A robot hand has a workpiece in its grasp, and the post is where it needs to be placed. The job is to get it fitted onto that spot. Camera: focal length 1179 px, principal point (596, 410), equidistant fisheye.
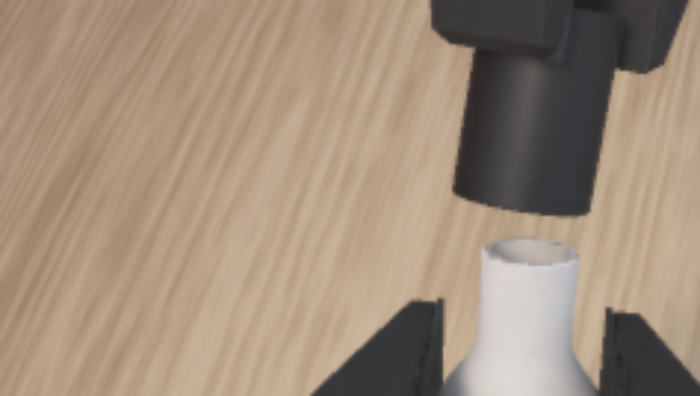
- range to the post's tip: 15.2 cm
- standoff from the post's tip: 6 mm
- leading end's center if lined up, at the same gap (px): (534, 205)

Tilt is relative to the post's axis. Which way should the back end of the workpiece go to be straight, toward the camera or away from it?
Toward the camera, by 6°.

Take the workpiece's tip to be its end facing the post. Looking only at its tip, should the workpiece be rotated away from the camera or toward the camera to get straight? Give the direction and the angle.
Away from the camera, 6°
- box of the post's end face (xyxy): [482, 237, 579, 266]
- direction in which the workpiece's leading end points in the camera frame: [-0.17, 0.94, 0.30]
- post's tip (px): (530, 251)
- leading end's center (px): (520, 202)

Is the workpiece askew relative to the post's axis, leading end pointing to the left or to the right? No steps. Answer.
left

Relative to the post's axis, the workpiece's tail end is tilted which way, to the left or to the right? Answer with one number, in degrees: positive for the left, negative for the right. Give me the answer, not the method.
-5

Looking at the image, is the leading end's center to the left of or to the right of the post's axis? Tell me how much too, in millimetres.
left, 2 mm

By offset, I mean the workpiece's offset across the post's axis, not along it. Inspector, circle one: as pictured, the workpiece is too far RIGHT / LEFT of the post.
Left
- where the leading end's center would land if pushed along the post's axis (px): (517, 247)
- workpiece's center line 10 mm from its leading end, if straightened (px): (526, 125)
